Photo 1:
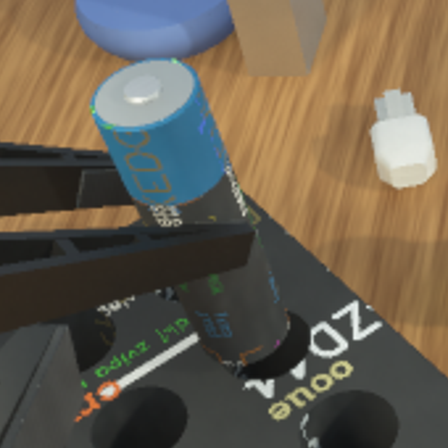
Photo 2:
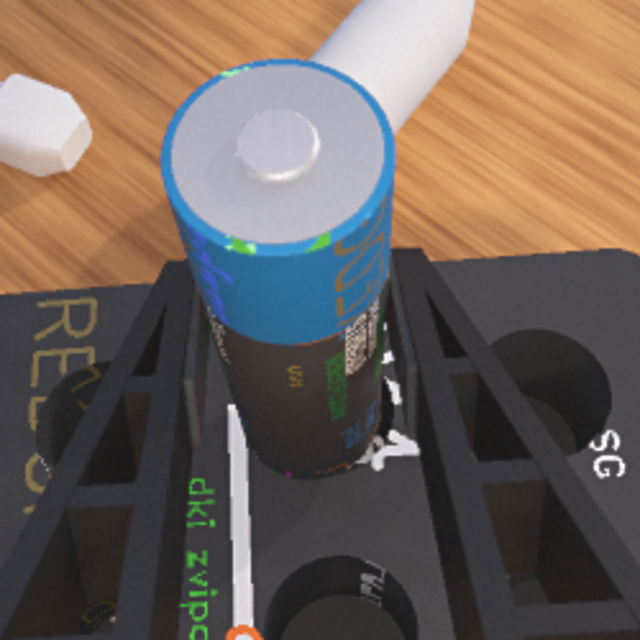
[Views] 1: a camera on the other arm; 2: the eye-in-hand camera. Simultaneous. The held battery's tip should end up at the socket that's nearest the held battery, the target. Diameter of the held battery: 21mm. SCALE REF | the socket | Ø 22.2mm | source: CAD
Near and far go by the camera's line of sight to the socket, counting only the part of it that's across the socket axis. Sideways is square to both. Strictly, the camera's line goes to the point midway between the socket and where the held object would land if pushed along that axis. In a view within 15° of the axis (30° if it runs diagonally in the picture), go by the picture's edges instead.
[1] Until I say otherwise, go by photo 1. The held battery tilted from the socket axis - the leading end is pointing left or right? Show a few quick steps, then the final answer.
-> Leading end at [245, 330]
50 mm back along its center line: [177, 171]
If it were straight, that would be at [185, 167]
The difference has a component of 8.8 px left
At about 5.07 px/mm, that's 8.8 / 5.07 = 1.7 mm
Its top leans asin(1.7 / 50) = 2° that way, so its leading end points right
Final answer: right
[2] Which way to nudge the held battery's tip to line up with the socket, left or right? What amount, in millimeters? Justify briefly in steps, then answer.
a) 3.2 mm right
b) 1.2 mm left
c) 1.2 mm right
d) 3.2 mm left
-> Leading end at [245, 330], socket at [265, 344]
Gap along the axis ≈ 5.4 mm
Pushed straight in, it lands at [250, 345]
Its miss has a component of 13.8 px left
Scale that way ≈ 4.31 px/mm
Offset = 13.8 / 4.31 = 3.2 mm
Final answer: a
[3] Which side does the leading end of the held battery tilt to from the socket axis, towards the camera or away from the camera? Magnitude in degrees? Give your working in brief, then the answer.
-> Leading end at [245, 330]
50 mm back along its center line: [177, 171]
If it were straight, that would be at [185, 167]
The difference has a component of 0.9 px towards the camera
At about 3.19 px/mm, that's 0.9 / 3.19 = 0.3 mm
Its top leans asin(0.3 / 50) = 0° that way
Final answer: 0 deg
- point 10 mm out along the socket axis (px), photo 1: [255, 316]
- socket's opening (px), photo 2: [323, 408]
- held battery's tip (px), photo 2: [310, 413]
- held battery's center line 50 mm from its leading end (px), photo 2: [290, 256]
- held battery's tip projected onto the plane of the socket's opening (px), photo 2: [311, 425]
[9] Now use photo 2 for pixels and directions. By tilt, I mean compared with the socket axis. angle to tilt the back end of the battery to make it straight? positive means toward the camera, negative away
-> -2°
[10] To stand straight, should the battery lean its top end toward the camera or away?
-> away
